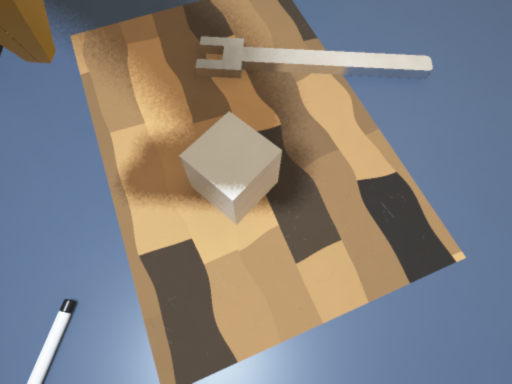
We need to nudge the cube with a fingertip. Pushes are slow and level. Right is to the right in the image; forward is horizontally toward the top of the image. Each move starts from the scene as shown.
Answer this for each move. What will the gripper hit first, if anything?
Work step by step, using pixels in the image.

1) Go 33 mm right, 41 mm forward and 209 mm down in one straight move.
Path of the gripper's tip: (42, 58) to (219, 198)
Height above the table: 199 mm to -10 mm
After 151 mm, a finger hits the cube at (203, 175).
Answer: The cube

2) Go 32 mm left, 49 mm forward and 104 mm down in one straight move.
Path of the gripper's tip: (42, 58) to (104, 124)
Height above the table: 199 mm to 95 mm
Nothing is in the way.
Answer: Nothing

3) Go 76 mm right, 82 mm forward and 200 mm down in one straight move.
Path of the gripper's tip: (42, 58) to (264, 155)
Height above the table: 199 mm to 0 mm
After 165 mm, a finger hits the cube at (240, 142).
Answer: The cube
